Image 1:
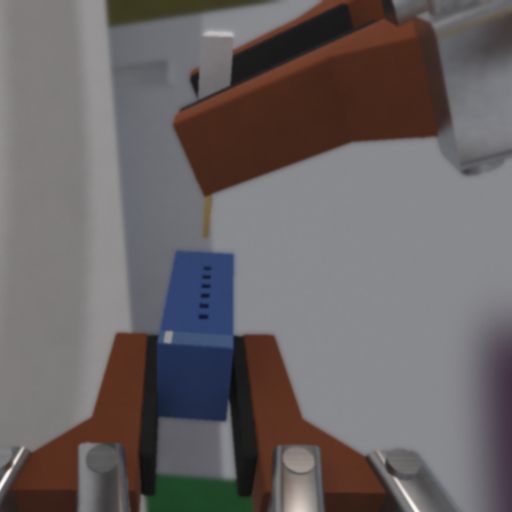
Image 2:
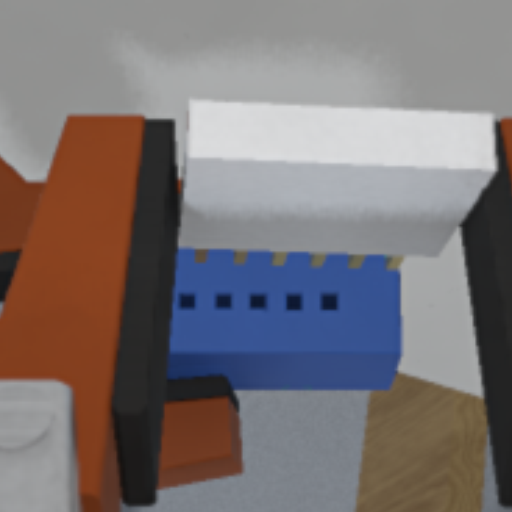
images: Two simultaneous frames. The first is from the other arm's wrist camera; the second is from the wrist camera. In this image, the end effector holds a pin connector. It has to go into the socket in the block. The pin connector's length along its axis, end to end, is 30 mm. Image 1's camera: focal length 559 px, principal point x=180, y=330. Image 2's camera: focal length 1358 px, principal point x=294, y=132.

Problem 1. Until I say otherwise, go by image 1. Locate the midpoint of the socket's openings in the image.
x=205, y=290

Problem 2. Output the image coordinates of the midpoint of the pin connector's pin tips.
x=207, y=220

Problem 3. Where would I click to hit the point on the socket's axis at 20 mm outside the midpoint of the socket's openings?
x=211, y=184

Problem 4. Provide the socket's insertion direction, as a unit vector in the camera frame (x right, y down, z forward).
[-0.02, 0.82, 0.57]

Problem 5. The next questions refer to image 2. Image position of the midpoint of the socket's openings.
x=240, y=301

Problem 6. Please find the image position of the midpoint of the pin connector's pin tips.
x=296, y=261

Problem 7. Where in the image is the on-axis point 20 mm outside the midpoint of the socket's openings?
x=235, y=233

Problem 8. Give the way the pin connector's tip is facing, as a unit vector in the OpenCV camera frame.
[-0.11, 0.39, 0.91]

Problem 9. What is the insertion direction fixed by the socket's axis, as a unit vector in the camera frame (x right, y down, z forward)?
[-0.01, 0.40, 0.92]

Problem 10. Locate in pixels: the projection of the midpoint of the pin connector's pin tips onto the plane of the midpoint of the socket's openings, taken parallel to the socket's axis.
x=294, y=297

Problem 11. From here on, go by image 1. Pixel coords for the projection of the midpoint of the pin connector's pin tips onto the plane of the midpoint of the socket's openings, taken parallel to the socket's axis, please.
x=204, y=276

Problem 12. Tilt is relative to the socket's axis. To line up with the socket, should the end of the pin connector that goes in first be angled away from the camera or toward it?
away

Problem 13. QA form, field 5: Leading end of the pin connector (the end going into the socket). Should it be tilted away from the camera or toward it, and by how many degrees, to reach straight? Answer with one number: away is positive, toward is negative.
5.6°

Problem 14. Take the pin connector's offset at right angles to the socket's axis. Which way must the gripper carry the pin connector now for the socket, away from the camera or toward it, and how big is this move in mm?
Toward the camera, 5 mm.

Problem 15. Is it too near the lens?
No

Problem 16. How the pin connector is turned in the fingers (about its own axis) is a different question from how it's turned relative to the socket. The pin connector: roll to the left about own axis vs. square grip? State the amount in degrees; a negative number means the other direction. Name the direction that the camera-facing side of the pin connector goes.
0.0
